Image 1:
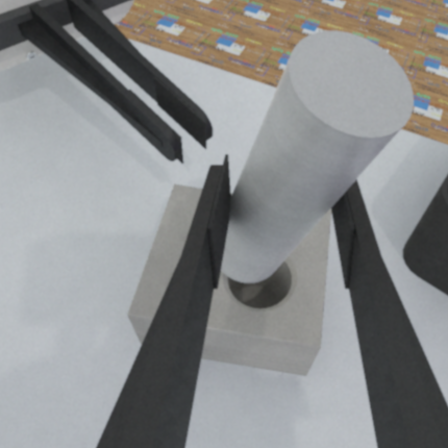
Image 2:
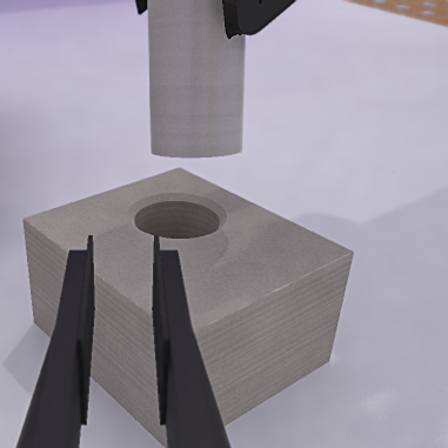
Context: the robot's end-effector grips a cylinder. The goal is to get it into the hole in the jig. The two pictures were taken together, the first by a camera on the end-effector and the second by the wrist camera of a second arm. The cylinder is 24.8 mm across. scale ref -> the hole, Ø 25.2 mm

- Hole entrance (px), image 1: (260, 275)
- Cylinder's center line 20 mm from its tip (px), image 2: (196, 73)
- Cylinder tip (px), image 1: (247, 248)

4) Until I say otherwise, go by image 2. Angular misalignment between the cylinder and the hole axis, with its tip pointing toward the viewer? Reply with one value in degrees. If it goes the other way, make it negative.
14

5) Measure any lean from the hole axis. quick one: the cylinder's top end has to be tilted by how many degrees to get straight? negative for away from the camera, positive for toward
+14°
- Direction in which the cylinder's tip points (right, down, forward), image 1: [-0.28, 0.46, 0.84]
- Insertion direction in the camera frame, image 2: [0.01, 0.83, 0.55]
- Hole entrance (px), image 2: (177, 214)
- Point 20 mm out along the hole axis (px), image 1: (263, 250)

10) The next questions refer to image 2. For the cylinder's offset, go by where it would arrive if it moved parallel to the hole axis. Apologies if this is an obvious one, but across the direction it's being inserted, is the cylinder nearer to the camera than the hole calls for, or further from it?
nearer

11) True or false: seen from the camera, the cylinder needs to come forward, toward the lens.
False
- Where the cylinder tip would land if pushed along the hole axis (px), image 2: (192, 220)

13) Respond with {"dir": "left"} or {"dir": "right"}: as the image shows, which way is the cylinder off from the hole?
{"dir": "right"}
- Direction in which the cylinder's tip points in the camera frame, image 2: [0.04, 0.94, 0.34]
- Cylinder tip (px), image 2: (196, 150)
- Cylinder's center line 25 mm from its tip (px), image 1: (265, 220)
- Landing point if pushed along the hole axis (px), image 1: (245, 275)
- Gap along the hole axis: 21.2 mm
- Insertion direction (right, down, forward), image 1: [-0.09, 0.61, 0.79]
